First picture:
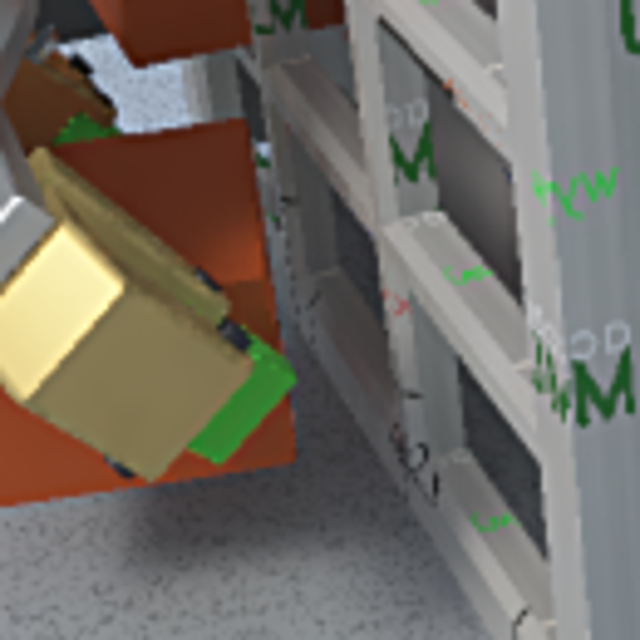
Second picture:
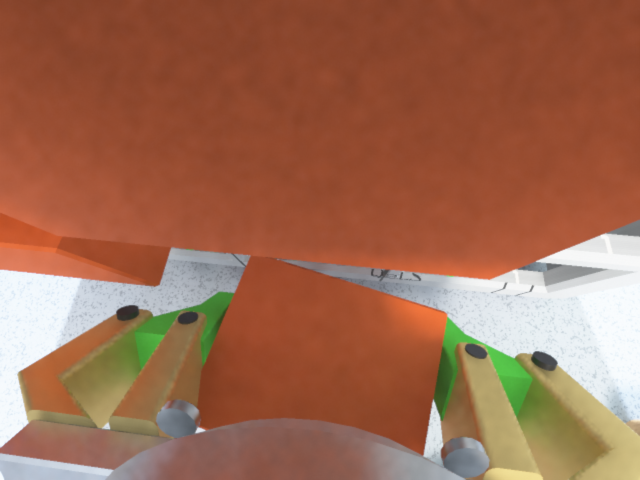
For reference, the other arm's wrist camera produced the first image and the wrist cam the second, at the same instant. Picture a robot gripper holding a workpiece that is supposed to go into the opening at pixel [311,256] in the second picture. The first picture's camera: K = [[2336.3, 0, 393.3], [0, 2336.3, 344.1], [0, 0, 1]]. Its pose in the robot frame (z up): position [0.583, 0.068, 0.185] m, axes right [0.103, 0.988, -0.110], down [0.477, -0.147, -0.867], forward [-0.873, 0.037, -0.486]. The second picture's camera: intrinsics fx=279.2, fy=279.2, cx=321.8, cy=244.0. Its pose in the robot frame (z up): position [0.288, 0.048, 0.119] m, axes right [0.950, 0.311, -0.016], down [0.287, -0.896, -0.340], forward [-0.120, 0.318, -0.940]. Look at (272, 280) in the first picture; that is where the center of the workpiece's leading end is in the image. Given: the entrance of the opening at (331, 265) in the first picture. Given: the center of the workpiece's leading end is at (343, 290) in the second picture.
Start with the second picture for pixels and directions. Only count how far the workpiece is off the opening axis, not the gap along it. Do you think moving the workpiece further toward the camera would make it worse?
Yes

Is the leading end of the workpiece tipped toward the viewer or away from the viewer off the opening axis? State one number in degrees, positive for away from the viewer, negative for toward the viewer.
-1

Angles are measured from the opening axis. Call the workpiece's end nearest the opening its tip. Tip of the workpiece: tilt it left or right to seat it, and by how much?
Left by 12°

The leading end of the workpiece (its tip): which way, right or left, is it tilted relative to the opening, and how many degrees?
Right, 12°

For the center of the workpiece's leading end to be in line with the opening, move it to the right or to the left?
Left

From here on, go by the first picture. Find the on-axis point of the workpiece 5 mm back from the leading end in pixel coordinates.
(237, 286)

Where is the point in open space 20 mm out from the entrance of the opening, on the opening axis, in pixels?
(201, 297)

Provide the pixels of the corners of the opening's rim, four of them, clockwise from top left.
(271, 111), (373, 251), (397, 434), (295, 277)

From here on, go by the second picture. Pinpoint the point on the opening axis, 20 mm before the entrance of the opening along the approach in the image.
(303, 315)

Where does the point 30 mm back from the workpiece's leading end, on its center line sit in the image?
(312, 393)

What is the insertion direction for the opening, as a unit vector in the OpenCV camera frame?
[0.11, -0.94, 0.34]

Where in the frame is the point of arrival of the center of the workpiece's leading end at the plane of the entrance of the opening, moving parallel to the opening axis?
(346, 254)

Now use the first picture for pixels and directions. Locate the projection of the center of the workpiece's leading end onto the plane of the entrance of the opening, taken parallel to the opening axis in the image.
(349, 261)
